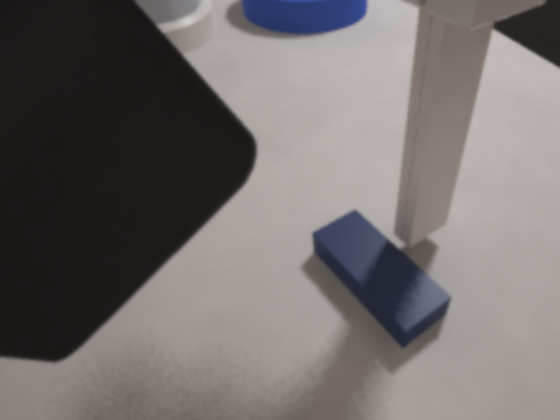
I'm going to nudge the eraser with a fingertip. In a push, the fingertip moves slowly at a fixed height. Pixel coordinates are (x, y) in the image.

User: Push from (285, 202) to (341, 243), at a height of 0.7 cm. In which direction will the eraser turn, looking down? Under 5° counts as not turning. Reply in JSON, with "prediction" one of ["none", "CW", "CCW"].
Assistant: {"prediction": "none"}

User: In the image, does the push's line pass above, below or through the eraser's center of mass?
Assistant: Through it
